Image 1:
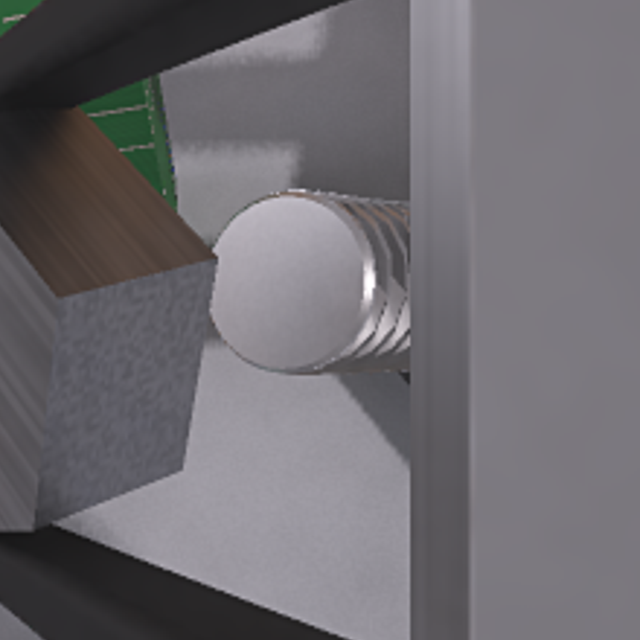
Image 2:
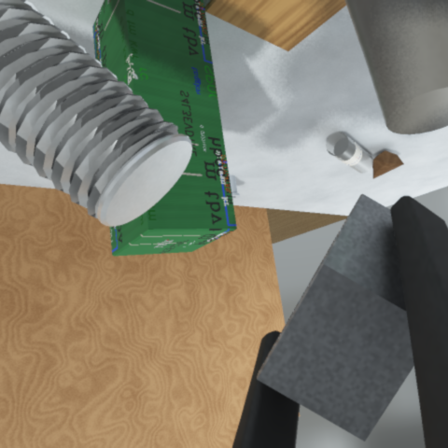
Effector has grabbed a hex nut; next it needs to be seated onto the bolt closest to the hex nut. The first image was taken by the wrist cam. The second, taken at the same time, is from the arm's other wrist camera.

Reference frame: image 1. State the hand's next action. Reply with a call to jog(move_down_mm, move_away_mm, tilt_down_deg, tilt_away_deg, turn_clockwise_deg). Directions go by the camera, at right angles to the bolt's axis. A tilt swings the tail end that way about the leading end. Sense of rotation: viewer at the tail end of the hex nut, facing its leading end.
jog(-3.1, -2.1, -11, -1, 0)
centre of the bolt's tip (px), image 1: (279, 282)
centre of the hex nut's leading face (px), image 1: (55, 305)
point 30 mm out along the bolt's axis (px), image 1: (114, 277)
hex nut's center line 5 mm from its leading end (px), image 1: (21, 313)
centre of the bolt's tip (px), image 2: (152, 183)
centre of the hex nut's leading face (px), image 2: (307, 286)
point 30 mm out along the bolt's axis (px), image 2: (269, 280)
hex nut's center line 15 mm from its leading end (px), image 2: (370, 323)
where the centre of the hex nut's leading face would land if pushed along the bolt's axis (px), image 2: (165, 169)
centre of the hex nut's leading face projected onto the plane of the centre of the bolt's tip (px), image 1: (263, 307)
